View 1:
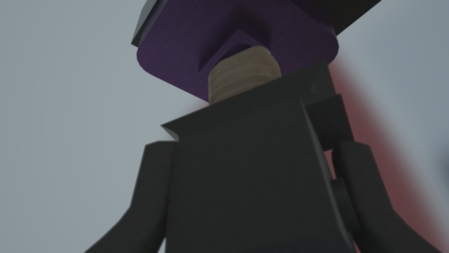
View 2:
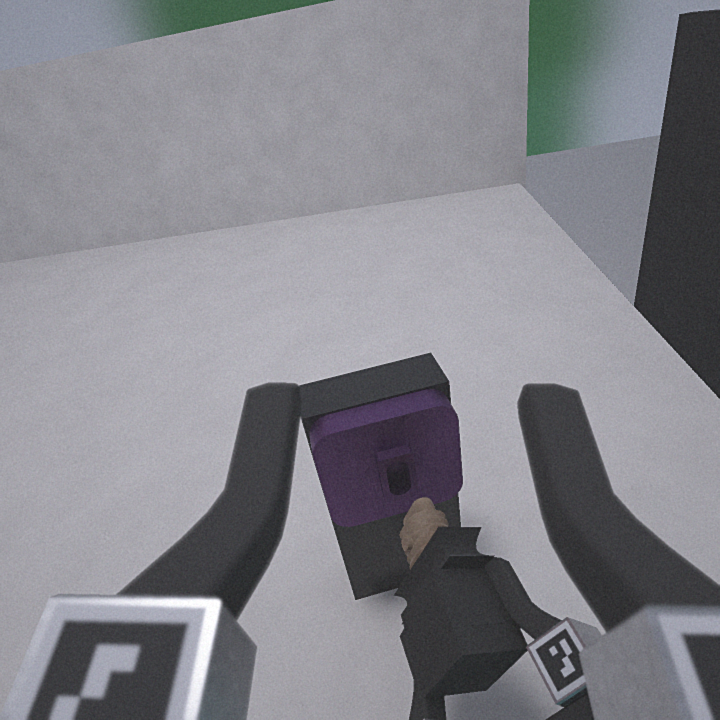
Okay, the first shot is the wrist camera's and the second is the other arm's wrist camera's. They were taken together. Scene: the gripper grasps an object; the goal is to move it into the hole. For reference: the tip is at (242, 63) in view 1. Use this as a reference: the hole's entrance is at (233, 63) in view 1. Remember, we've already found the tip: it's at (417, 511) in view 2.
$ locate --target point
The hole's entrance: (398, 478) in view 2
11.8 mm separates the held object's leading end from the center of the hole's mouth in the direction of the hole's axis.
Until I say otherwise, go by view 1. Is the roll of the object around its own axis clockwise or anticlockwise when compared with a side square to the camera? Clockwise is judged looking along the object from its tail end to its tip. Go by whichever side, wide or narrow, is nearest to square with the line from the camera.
anticlockwise
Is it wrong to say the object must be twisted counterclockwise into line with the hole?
No
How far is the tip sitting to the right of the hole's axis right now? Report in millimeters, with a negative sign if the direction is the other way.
3.3
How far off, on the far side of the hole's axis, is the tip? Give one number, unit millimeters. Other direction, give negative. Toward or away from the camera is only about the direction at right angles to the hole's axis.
-10.6
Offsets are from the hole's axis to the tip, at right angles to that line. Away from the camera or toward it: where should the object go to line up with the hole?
Away from it
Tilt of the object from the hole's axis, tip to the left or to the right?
left
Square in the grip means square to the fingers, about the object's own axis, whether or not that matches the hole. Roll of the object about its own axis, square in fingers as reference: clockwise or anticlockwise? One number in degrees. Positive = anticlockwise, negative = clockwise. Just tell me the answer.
25
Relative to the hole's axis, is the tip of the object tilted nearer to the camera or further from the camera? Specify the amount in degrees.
5° further
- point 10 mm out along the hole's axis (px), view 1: (232, 81)
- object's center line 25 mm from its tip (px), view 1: (249, 116)
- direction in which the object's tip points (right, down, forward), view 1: [-0.04, -0.75, 0.66]
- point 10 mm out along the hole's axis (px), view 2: (404, 494)
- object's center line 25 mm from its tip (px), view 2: (435, 562)
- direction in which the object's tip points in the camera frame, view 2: [-0.21, -0.60, 0.78]
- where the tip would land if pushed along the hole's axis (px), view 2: (409, 491)
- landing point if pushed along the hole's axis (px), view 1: (241, 41)
